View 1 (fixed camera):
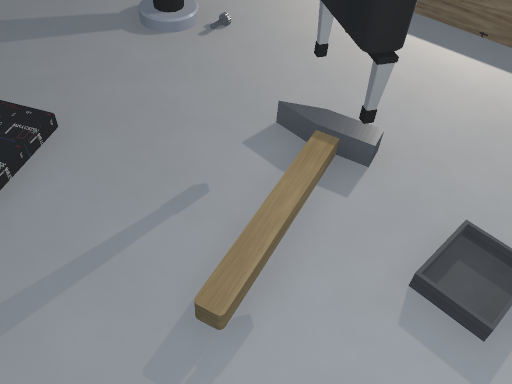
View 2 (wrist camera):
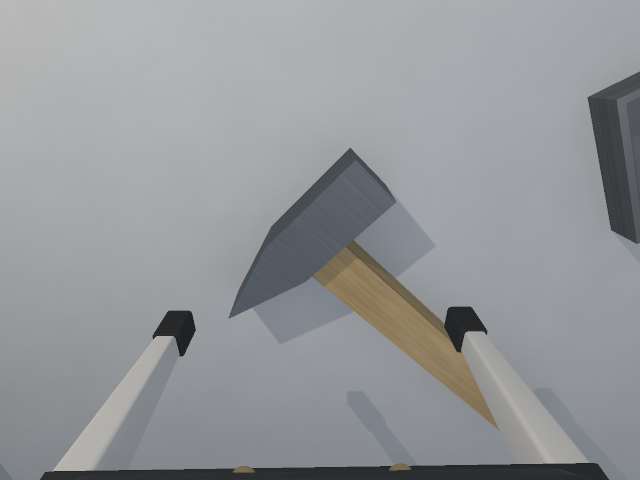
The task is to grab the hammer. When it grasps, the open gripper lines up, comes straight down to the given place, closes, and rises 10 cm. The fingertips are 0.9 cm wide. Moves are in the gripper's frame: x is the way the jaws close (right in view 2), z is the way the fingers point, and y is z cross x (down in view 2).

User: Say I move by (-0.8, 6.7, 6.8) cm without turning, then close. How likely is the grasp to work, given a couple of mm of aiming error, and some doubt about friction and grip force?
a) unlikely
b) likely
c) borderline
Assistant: a

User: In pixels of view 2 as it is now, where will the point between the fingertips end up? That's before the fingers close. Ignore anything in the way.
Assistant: (308, 332)
